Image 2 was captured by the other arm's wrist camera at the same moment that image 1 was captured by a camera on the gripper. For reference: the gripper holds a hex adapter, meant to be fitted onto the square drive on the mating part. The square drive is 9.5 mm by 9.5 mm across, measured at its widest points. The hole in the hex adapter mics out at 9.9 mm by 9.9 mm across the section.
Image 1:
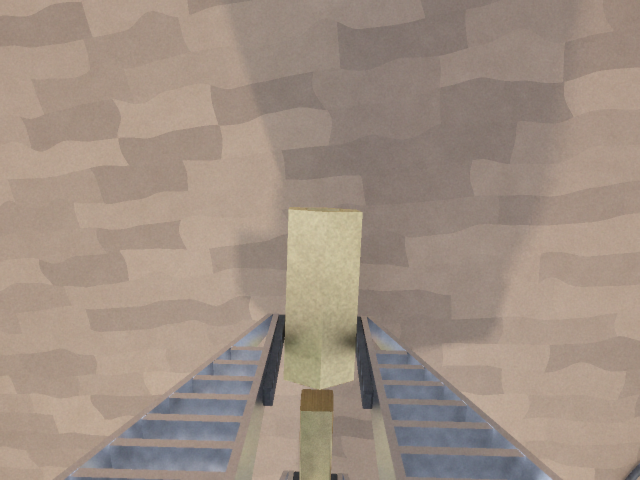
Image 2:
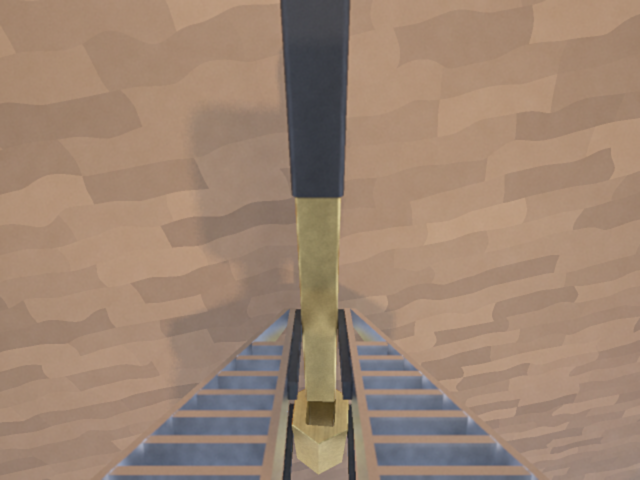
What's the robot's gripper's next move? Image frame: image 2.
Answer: Tilt the hex adapter's rear end 11 deg to the near side, pivoting on its leading end. Turn it 3 deg clockwise, as seen from its rear end. Move the hex adapter 2.0 mm to the far side. Then push it straight on.
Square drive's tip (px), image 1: (317, 400)
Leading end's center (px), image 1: (317, 371)
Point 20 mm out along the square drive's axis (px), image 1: (318, 339)
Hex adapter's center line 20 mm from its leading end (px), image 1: (320, 301)
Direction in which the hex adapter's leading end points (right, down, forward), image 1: [-0.04, 0.99, 0.13]
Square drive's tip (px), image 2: (320, 387)
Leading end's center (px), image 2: (320, 410)
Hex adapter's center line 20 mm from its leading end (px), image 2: (320, 428)
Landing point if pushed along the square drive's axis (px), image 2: (320, 393)
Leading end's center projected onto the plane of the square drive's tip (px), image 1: (316, 404)
